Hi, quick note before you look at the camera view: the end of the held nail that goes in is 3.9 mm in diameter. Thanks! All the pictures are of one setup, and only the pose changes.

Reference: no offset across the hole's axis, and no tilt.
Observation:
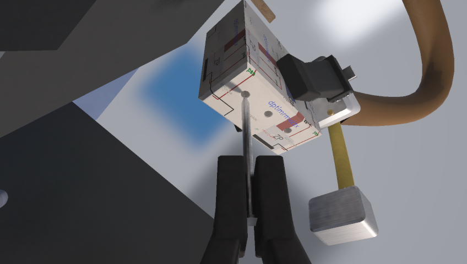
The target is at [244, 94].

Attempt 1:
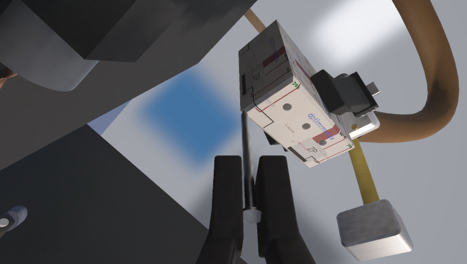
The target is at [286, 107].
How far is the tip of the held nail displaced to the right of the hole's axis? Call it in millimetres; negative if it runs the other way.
-22
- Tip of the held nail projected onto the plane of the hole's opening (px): [244, 109]
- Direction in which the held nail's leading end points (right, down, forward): [0.00, -0.63, 0.77]

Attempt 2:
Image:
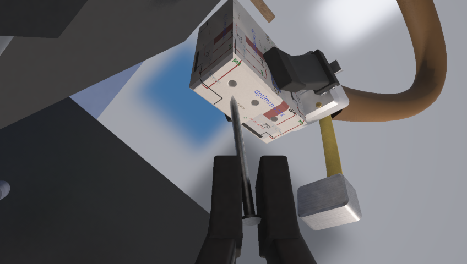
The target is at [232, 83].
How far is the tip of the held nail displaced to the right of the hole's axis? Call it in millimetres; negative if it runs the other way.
0
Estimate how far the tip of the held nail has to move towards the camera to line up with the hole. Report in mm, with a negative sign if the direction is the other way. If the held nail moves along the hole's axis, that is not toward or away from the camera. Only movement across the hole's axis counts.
-3
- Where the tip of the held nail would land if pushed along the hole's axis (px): [232, 79]
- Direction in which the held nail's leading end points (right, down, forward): [-0.10, -0.78, 0.62]
